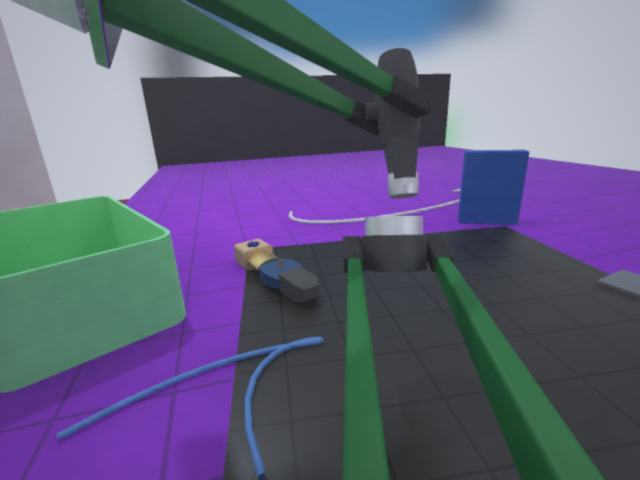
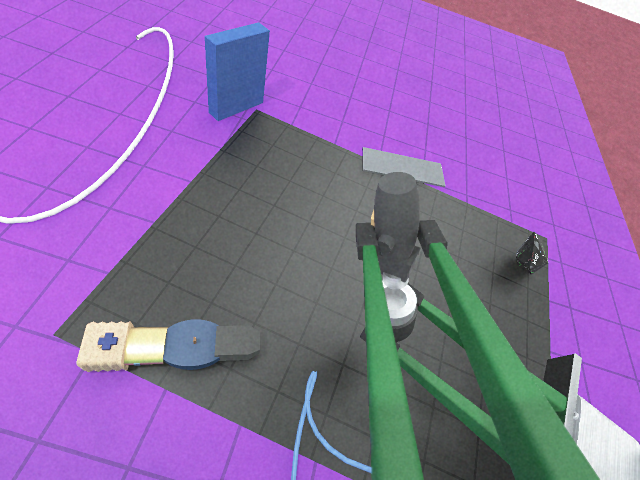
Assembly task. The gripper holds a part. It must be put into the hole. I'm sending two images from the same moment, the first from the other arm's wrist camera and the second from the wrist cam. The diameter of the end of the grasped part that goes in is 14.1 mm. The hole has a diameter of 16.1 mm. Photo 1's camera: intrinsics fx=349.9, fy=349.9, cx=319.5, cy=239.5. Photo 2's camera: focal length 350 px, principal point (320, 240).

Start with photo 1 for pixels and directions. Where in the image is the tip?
(403, 195)
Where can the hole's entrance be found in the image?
(393, 217)
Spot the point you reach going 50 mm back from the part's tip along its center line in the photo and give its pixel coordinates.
(397, 92)
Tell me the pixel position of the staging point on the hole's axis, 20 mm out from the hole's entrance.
(392, 174)
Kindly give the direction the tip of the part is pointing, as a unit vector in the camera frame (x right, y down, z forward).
[0.05, 1.00, -0.05]
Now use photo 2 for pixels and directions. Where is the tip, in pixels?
(395, 279)
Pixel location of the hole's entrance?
(392, 297)
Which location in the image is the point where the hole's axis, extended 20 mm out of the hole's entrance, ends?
(395, 276)
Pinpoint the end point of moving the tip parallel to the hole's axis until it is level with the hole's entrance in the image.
(394, 290)
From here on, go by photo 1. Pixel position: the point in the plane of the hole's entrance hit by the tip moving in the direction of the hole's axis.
(403, 217)
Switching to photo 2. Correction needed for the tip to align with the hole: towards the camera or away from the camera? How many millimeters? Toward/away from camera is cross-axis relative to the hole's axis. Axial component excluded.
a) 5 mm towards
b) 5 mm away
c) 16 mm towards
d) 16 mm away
a
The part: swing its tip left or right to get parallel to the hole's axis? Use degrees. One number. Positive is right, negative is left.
-3.9
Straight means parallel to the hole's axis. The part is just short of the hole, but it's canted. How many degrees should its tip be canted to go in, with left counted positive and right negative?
+3.9°
